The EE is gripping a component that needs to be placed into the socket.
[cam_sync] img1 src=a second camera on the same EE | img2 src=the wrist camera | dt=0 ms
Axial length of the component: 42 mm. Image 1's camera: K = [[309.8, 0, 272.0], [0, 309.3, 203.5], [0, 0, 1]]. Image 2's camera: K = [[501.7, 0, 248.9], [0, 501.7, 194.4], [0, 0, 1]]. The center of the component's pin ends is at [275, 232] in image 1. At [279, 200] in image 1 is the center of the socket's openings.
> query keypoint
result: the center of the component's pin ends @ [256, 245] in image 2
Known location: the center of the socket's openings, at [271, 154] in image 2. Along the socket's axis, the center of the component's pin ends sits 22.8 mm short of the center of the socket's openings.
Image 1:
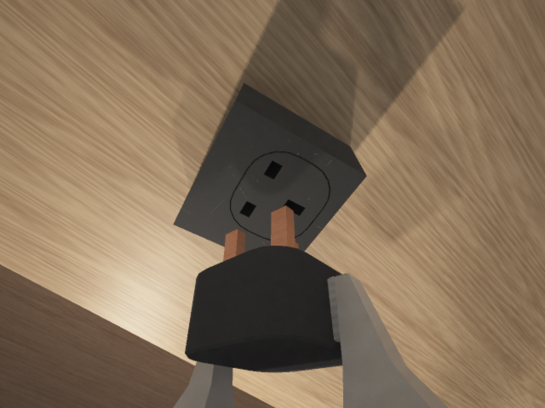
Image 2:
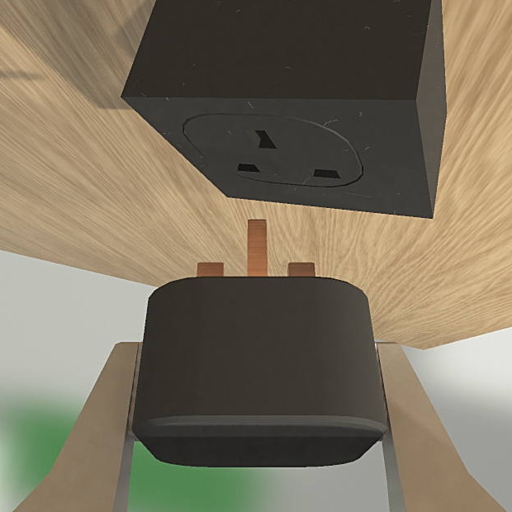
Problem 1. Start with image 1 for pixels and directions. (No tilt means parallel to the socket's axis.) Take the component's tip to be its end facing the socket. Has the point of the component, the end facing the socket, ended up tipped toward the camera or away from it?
Toward the camera

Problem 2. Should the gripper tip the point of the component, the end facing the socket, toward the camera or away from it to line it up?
Away from it

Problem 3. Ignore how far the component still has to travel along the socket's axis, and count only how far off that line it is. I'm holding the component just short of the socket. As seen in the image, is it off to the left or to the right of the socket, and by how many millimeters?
To the left, 1.7 mm

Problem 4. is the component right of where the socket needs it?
no

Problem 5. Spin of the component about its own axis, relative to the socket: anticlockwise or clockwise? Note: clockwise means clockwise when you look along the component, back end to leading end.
clockwise

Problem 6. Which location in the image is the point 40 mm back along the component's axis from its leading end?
[275, 350]

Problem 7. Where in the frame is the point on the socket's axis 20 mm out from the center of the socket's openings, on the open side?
[279, 227]

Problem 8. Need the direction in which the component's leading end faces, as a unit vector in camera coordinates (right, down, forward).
[0.00, -0.81, 0.59]

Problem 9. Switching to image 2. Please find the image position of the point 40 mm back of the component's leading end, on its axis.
[258, 434]

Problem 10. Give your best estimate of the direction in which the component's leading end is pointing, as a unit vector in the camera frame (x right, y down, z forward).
[0.00, -0.81, 0.59]

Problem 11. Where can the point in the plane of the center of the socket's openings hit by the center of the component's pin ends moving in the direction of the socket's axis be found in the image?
[278, 156]

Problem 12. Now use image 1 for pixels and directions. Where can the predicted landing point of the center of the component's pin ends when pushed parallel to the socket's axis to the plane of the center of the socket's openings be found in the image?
[275, 201]

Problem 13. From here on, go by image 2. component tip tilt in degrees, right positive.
-12

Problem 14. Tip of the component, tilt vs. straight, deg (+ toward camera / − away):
-19°
